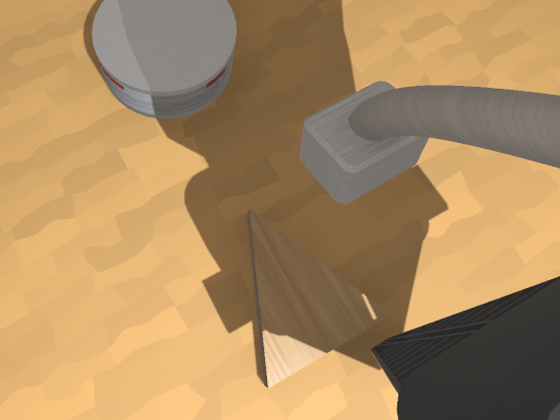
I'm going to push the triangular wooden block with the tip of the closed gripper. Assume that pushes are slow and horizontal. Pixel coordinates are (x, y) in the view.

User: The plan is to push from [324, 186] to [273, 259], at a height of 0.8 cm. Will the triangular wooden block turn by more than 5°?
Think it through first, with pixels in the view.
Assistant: In the view, it goes mostly down.
The center of mass is at [299, 300].
The push's line passes left of the center of mass.
Pushing down, left of the center of mass, turns it counterclockwise.
Answer: Yes.
